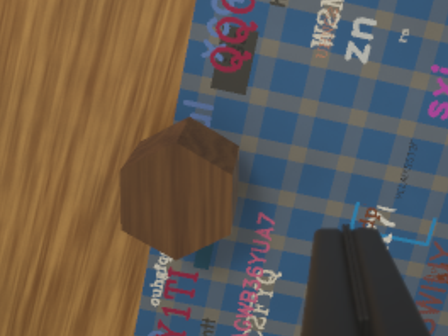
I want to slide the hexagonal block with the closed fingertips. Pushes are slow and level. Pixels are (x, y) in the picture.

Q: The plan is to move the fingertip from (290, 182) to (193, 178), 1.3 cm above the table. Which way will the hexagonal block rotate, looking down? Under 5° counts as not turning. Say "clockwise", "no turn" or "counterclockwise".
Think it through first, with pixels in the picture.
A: In the picture, it goes mostly left.
The center of mass is at (183, 185). Projected to the push's height, it's at (185, 179).
The push's line passes through the center of mass.
Pushing left, through the center of mass, slides it with almost no turn.
Answer: no turn
